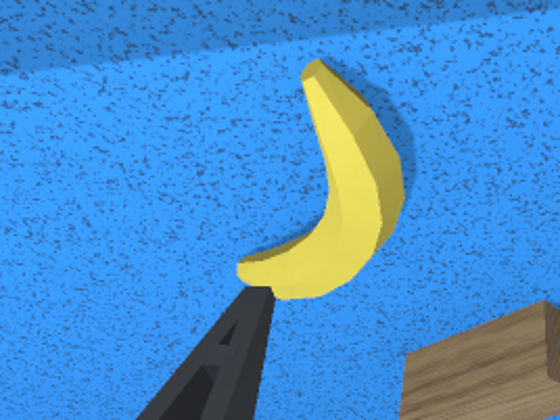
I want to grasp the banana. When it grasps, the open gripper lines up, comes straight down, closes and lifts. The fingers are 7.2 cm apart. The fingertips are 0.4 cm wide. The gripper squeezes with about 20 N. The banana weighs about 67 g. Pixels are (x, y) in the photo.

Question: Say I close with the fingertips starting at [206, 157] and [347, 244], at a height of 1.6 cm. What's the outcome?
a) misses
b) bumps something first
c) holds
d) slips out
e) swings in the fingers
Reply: b
